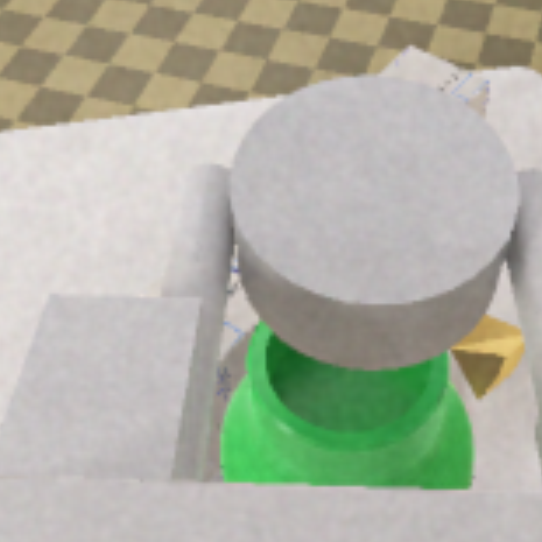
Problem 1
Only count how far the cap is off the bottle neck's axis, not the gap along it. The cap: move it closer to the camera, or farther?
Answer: Closer
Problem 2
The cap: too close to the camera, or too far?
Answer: Too far
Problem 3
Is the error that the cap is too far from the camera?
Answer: Yes
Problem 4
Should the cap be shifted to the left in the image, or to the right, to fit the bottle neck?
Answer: It should be shifted to the left.
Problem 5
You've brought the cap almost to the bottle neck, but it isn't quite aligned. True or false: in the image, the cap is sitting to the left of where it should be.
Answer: False
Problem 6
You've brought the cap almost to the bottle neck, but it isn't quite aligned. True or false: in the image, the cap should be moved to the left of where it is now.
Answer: True
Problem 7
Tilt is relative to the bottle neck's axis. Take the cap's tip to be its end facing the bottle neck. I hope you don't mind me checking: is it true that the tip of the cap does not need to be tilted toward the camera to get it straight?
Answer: No
